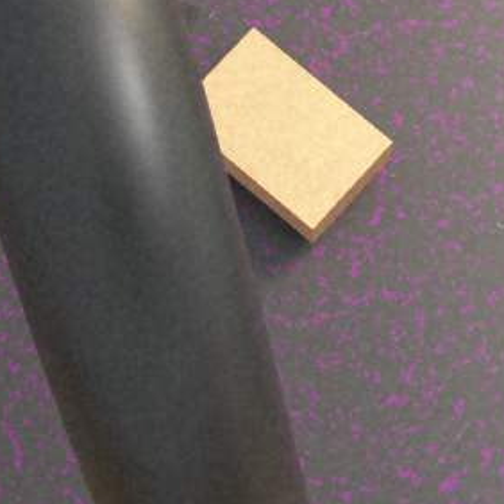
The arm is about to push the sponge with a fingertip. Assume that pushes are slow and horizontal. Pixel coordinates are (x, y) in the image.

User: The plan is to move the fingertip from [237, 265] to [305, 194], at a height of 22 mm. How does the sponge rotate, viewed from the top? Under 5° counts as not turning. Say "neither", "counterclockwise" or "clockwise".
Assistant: counterclockwise
